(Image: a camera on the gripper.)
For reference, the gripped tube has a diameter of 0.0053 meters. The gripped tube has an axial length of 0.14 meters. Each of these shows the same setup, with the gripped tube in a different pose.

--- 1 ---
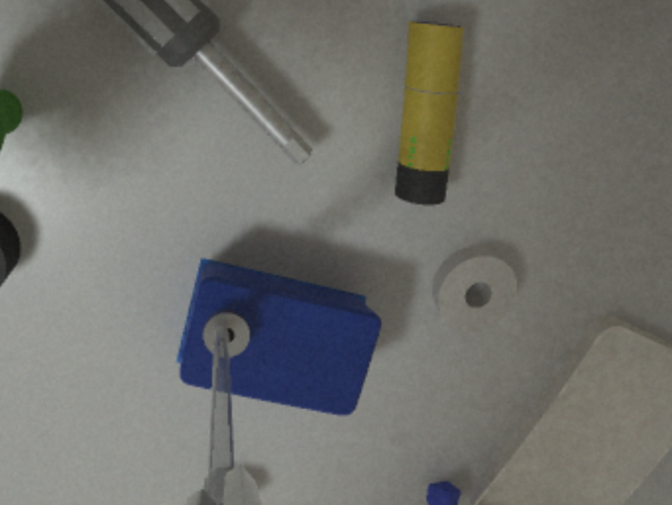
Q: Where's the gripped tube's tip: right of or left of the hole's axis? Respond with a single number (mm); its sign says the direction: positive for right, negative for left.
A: -1.8

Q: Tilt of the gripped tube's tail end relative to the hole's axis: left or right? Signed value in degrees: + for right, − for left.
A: -1

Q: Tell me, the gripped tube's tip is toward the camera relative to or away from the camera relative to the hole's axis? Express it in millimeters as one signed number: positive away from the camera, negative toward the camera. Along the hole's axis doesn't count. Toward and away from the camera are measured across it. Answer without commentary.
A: -1.6

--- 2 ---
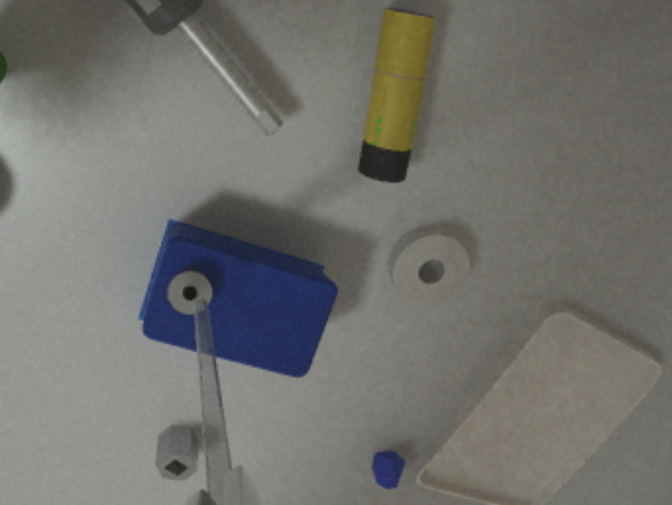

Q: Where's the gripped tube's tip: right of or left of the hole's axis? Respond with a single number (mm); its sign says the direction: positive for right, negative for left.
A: 3.4

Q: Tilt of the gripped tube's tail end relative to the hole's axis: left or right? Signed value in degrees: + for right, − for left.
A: -1

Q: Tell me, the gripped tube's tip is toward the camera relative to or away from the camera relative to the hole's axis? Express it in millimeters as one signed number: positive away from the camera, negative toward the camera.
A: 1.0

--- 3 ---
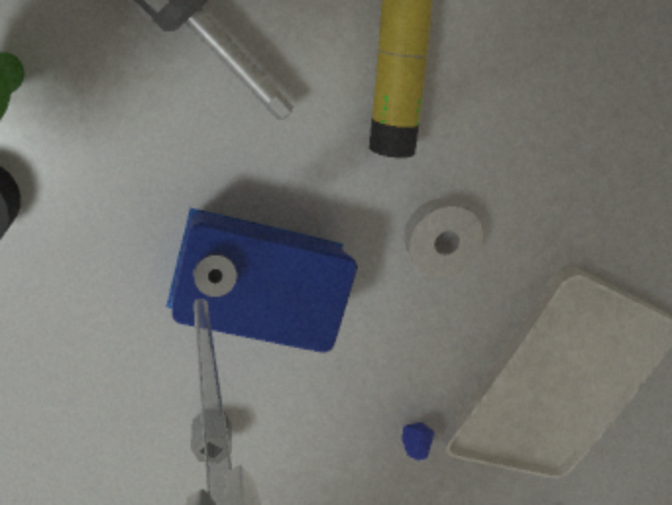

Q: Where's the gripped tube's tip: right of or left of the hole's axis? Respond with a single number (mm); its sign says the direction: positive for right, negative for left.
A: -6.9

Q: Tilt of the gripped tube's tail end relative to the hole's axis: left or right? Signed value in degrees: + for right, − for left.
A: 0

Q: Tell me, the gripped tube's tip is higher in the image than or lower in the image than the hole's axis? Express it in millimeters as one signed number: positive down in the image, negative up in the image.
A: 4.6

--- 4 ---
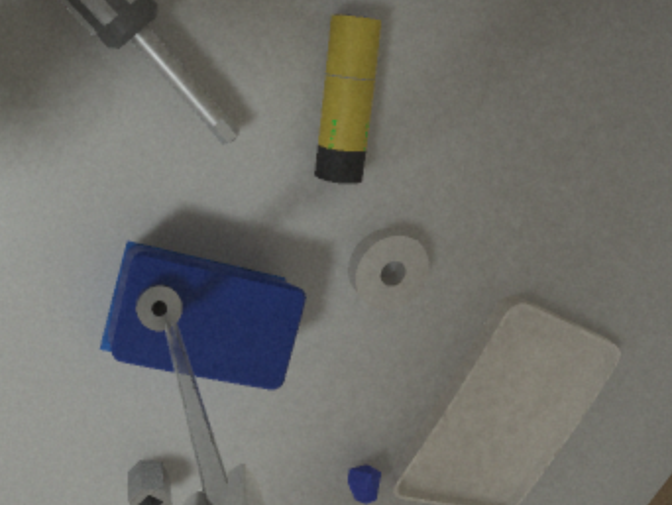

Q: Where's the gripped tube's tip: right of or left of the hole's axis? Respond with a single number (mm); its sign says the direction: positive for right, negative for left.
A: 3.5

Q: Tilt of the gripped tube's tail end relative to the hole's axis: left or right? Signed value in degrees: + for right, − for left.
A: -4

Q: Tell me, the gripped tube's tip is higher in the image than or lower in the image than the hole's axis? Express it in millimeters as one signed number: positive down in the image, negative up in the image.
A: 5.9

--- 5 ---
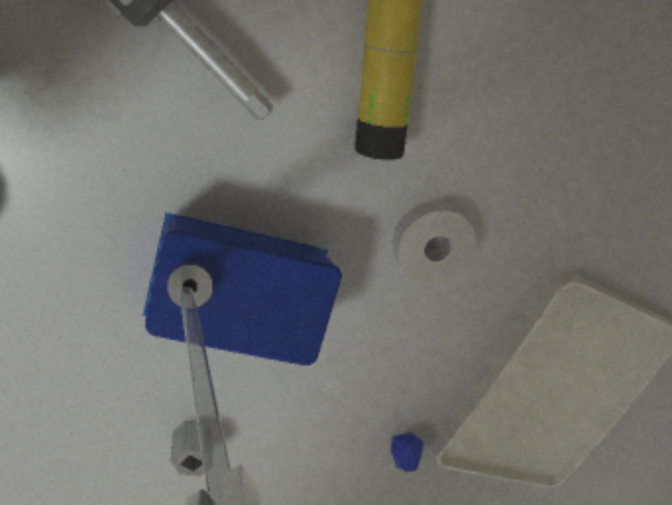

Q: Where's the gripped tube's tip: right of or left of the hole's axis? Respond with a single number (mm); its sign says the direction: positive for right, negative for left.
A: -1.4

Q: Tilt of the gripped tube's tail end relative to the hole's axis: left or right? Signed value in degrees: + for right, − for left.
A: 2

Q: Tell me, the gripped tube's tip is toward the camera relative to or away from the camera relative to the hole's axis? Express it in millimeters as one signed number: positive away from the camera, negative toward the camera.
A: -0.6
